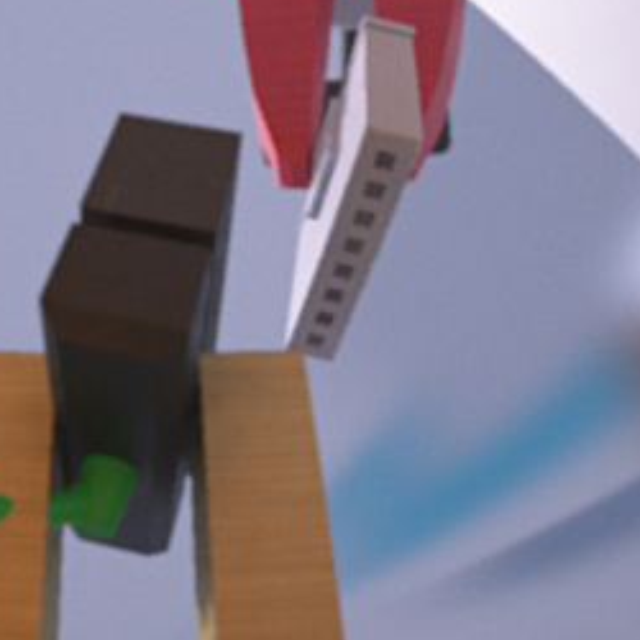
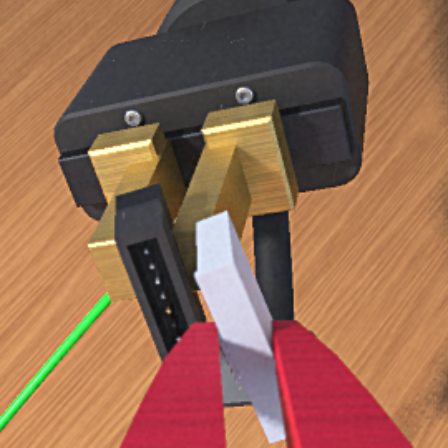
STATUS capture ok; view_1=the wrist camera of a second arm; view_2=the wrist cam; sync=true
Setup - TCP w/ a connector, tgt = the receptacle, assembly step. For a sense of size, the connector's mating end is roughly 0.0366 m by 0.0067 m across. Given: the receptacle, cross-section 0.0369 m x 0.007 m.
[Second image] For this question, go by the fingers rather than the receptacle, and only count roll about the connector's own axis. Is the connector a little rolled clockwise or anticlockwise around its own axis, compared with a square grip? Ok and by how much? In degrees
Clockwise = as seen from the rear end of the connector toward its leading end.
21 deg anticlockwise

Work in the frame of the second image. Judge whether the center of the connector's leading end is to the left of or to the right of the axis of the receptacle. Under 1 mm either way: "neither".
Right

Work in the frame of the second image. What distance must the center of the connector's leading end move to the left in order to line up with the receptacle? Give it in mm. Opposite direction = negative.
+17.5

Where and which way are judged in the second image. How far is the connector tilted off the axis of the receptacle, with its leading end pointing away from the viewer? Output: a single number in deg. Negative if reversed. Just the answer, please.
+7

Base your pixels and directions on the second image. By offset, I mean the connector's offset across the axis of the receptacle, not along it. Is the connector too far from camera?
No

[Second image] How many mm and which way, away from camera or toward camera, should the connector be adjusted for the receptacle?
10.4 mm away from the camera.

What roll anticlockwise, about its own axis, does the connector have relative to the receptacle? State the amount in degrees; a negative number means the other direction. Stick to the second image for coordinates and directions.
+6

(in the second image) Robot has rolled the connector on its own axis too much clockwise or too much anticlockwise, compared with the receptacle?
anticlockwise

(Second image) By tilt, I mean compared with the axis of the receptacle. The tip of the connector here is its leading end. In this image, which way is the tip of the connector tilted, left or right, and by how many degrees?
Right, 2 degrees

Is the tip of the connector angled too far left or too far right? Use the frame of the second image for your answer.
Too far right
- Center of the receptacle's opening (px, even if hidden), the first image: [172, 273]
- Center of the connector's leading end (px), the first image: [348, 258]
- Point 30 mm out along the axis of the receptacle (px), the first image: [223, 103]
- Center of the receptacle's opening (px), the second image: [166, 307]
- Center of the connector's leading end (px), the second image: [243, 291]
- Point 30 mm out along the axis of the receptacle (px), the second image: [171, 388]
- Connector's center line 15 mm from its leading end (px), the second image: [248, 324]
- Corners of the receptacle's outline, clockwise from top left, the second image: [126, 245], [156, 237], [202, 364], [174, 371]
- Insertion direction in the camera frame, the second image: [-0.03, -0.54, 0.84]
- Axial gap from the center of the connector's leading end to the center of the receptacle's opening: 13.5 mm
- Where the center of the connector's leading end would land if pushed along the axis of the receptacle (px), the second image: [237, 259]
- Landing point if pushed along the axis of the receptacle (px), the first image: [338, 347]

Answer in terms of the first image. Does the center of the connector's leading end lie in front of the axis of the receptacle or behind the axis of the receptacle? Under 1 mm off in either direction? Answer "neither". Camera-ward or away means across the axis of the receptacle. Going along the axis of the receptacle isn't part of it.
Behind

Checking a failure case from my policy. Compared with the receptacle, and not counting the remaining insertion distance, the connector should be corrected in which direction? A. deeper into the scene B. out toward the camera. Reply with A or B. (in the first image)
B

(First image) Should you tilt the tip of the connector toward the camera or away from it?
away
